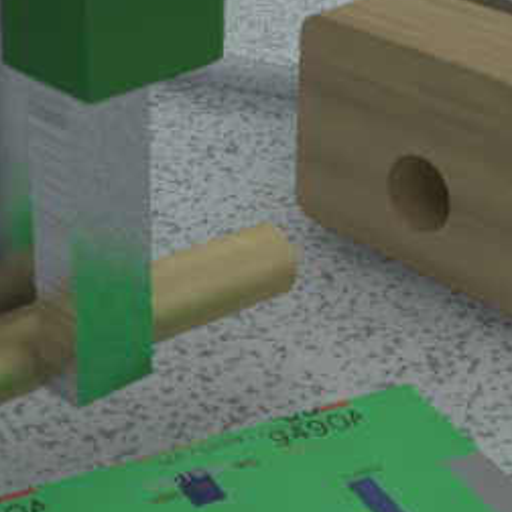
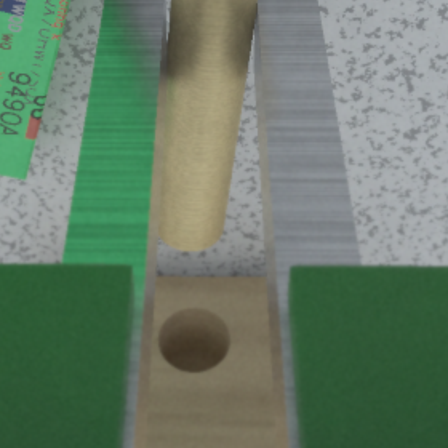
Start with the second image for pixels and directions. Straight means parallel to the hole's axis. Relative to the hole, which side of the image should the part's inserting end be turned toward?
Right
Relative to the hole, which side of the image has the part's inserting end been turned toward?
Left
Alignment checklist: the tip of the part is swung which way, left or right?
left
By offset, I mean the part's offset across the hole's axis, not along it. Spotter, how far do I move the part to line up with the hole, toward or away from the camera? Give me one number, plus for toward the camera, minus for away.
-0.9 mm
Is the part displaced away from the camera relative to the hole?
No
